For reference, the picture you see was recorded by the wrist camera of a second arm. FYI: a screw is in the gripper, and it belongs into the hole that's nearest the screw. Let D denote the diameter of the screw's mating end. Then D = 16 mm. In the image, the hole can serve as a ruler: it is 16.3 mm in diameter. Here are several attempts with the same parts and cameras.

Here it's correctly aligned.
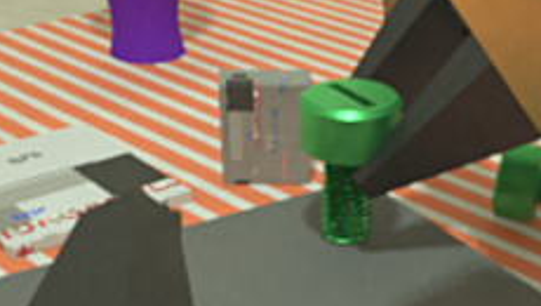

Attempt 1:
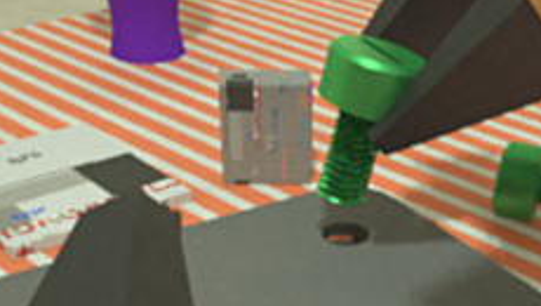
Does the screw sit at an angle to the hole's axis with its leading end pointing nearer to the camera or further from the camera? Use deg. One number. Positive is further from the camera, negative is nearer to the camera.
-4
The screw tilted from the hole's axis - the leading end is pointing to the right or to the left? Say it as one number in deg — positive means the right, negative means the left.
-13
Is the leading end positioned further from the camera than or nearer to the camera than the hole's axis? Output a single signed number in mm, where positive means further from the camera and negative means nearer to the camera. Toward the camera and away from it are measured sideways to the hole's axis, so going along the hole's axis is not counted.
-0.2
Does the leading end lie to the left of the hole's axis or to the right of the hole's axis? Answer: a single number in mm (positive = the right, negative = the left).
-2.3
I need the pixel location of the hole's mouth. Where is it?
(345, 233)
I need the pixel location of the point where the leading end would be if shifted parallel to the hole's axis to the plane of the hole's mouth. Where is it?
(338, 233)
